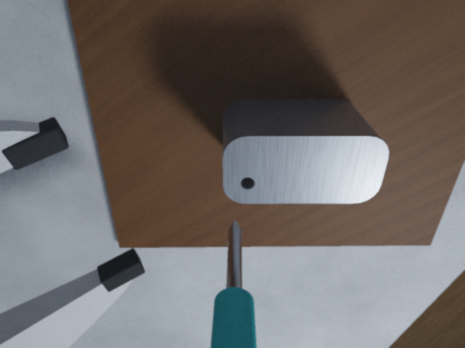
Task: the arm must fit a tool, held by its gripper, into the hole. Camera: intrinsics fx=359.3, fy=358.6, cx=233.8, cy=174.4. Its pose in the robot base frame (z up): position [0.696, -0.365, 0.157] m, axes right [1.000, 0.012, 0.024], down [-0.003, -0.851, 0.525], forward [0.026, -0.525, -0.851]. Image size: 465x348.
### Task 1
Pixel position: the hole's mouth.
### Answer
x=247, y=183
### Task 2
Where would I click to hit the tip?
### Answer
x=235, y=220
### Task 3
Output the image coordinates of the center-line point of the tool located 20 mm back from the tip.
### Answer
x=234, y=255
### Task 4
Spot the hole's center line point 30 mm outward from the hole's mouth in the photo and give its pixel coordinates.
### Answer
x=252, y=236
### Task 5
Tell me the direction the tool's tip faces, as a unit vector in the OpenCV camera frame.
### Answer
[0.01, -0.41, 0.91]
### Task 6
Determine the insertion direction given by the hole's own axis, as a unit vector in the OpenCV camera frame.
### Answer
[-0.02, -0.53, 0.85]
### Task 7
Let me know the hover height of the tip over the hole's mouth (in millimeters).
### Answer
16.3
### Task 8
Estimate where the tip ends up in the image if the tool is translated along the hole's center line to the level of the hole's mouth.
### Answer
x=234, y=194
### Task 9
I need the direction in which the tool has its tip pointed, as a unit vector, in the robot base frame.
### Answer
[0.03, -0.13, -0.99]
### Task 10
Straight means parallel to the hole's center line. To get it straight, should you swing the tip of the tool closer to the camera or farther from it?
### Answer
closer
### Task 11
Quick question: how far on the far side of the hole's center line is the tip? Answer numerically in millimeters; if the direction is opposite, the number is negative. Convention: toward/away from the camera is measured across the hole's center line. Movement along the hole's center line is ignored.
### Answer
4.5
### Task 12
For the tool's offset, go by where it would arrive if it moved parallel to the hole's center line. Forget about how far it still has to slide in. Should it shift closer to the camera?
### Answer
Yes
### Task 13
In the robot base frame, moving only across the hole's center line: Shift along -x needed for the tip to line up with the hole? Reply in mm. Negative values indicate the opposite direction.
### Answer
-5.1
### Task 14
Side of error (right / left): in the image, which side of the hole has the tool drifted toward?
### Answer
Left
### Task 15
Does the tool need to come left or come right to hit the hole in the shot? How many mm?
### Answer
Right, 5.5 mm
